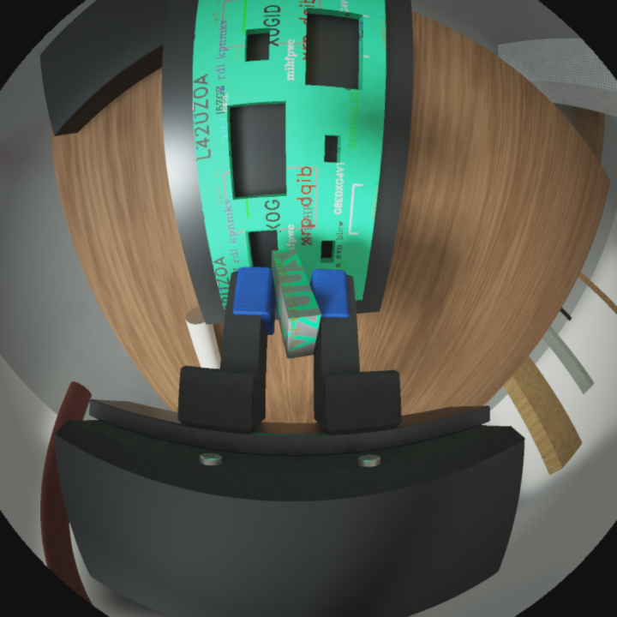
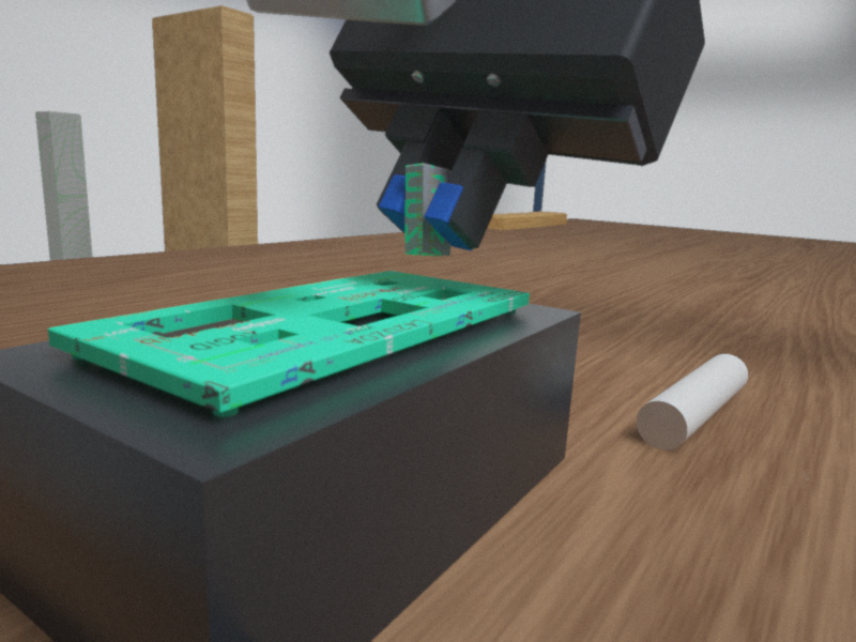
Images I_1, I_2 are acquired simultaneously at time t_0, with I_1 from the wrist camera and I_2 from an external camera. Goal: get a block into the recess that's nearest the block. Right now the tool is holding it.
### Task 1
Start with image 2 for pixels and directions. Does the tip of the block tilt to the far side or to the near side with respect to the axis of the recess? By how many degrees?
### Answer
9.7° to the near side
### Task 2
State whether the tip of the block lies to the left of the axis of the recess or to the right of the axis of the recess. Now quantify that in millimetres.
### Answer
6.5 mm left
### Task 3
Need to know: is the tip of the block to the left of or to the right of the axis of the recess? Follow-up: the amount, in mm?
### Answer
6.5 mm left
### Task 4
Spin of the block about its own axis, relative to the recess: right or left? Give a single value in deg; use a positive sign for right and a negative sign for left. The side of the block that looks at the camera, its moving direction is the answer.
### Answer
-3.7
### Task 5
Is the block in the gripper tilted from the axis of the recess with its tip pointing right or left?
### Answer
right
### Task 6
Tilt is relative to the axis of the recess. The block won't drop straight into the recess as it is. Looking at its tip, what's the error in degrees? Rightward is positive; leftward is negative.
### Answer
+2.4°
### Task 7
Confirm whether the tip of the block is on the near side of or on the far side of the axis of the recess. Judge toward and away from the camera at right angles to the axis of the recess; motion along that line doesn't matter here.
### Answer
far side
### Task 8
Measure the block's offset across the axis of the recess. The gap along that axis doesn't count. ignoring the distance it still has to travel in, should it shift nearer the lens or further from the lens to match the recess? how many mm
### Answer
nearer the lens, 3.9 mm
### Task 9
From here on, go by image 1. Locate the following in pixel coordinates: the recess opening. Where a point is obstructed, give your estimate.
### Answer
(264, 255)
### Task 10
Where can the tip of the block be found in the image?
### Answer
(282, 269)
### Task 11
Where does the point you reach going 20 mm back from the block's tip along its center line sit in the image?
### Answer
(293, 307)
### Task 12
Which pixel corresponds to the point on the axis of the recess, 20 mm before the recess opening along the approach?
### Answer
(262, 280)
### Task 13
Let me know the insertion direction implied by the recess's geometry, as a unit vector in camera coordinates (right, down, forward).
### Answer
[-0.13, -0.60, 0.79]
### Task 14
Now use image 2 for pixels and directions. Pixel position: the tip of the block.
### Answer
(428, 255)
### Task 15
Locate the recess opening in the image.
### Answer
(443, 293)
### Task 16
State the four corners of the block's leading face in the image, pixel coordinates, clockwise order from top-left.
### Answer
(406, 254), (422, 254), (448, 255), (433, 256)
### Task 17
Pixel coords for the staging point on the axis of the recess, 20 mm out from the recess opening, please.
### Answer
(446, 240)
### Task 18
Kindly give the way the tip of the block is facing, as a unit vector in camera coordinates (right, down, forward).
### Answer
[-0.01, 1.00, 0.07]
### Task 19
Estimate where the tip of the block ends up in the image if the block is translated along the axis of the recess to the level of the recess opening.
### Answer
(426, 290)
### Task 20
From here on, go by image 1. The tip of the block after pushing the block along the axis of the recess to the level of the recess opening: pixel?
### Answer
(281, 253)
